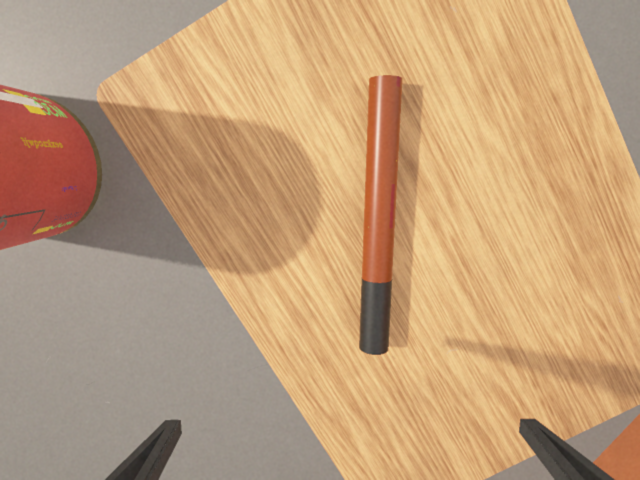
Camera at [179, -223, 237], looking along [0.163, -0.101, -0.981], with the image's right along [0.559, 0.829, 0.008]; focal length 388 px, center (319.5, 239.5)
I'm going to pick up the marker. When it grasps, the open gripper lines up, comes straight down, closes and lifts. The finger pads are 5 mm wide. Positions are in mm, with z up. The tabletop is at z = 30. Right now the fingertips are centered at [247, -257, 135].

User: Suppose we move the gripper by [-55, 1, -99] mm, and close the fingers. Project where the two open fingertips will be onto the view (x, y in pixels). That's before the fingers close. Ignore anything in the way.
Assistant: [182, 220] and [372, 220]

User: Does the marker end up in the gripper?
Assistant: No

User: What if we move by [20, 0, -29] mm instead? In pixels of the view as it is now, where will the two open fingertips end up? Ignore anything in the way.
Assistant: [240, 414] and [504, 413]
